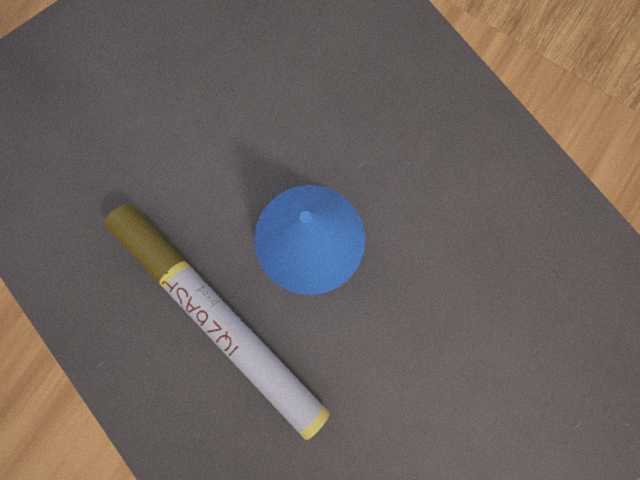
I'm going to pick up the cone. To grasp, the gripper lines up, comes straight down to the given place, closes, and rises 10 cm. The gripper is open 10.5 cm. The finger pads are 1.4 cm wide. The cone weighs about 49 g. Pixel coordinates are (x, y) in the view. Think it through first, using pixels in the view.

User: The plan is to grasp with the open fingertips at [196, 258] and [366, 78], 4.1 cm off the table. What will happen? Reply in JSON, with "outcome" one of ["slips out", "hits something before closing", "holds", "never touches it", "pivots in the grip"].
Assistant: Way in: clear.
Between the pads: nothing. They close 0.7 cm to the side of it.
Answer: {"outcome": "never touches it"}
